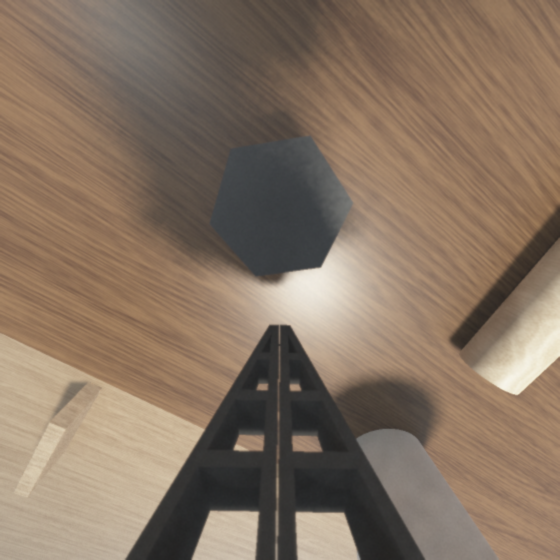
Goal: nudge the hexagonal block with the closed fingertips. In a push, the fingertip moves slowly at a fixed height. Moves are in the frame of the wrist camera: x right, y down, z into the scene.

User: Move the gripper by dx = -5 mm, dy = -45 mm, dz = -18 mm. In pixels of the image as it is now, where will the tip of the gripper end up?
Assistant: (264, 216)

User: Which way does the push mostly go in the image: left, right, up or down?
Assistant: up

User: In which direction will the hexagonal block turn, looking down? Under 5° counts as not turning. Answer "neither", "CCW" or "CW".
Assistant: CW

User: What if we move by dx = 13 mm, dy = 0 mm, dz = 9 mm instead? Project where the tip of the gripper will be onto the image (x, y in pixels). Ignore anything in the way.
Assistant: (306, 327)
